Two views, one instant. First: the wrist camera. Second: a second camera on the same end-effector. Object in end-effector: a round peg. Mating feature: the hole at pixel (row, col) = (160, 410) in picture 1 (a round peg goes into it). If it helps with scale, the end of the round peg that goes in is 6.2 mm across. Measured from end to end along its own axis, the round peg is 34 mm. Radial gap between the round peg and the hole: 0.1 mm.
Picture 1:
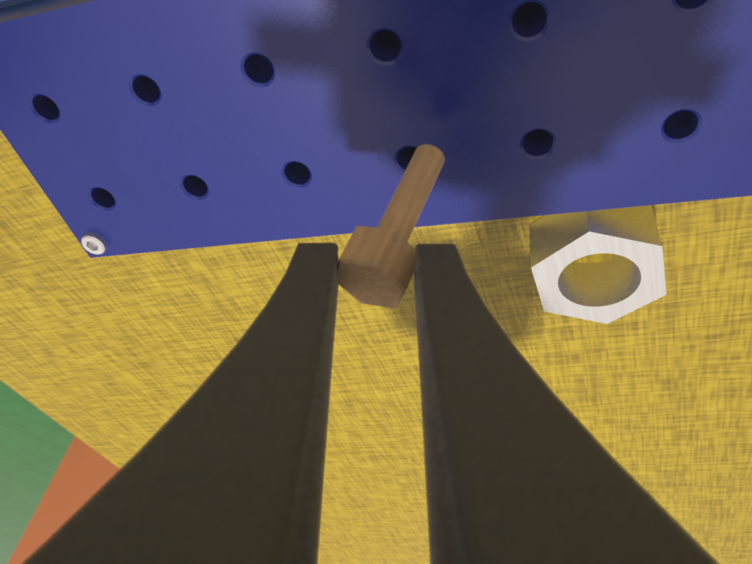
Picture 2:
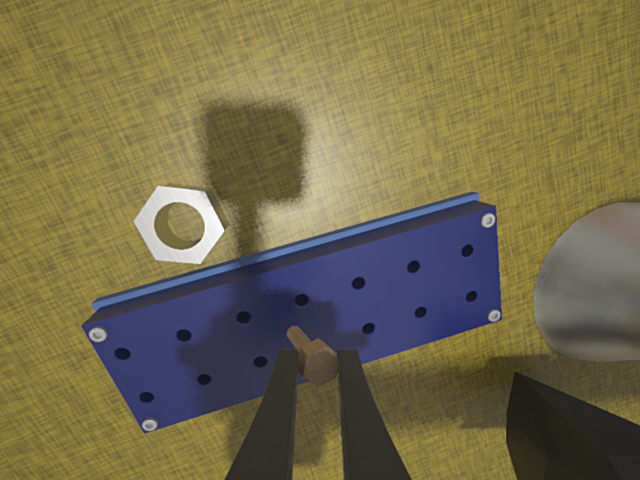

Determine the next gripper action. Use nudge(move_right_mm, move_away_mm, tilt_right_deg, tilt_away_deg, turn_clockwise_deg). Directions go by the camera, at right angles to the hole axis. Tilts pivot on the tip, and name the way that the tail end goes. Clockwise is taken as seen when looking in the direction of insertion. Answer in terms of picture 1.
nudge(-3.9, 9.2, 11, -14, 0)
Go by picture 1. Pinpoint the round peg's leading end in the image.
(429, 156)
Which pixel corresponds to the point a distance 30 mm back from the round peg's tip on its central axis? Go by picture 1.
(375, 270)
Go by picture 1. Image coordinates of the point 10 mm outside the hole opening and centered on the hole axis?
(404, 184)
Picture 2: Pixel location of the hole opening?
(302, 300)
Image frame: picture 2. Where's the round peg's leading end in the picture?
(293, 332)
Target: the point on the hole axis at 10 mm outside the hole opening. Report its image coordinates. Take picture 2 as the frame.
(304, 311)
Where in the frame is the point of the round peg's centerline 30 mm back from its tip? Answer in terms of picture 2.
(318, 363)
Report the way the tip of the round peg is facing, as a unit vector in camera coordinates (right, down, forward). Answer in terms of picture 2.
[-0.36, -0.07, 0.93]
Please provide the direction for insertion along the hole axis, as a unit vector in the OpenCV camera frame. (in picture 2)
[-0.15, -0.29, 0.94]
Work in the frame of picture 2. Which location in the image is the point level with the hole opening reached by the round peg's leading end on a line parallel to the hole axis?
(291, 318)
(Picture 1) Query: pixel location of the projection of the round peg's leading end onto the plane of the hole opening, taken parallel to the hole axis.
(435, 127)
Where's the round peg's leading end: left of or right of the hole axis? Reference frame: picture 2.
Left
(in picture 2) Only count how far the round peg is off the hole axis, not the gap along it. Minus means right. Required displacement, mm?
-6 mm
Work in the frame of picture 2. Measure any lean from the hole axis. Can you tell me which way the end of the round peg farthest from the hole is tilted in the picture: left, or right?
Right
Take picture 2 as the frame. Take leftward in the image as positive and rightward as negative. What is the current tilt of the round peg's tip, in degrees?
14°
